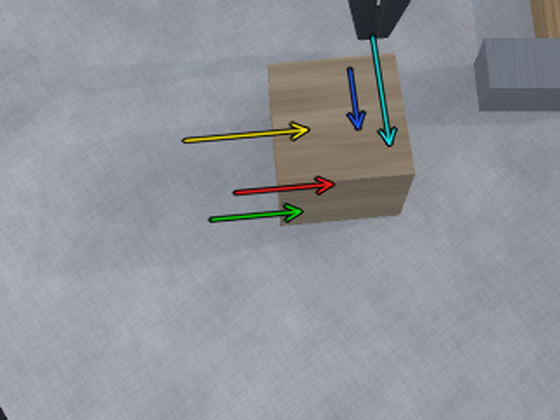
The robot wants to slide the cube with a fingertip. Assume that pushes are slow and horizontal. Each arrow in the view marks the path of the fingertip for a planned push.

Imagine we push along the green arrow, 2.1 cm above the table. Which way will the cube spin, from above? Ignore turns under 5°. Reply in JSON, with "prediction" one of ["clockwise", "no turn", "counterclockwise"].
{"prediction": "counterclockwise"}
